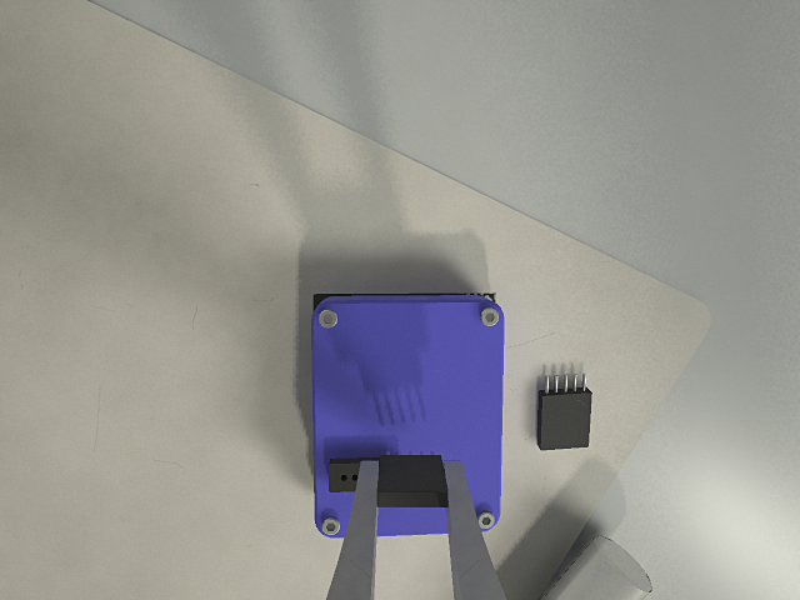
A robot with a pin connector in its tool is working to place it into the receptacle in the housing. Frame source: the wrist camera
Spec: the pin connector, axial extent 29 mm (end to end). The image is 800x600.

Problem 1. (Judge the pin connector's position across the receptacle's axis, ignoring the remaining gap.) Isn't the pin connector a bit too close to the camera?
Yes

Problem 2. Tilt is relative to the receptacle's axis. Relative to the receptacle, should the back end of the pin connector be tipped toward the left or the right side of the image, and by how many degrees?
Toward the right side, 4 degrees

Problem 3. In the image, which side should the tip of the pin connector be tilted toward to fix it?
Left

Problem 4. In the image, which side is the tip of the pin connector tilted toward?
Right

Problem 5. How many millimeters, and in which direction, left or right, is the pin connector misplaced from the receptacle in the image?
14.8 mm, right

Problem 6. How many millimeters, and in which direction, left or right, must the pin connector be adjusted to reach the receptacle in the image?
14.8 mm, left

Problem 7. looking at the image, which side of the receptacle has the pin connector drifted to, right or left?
right
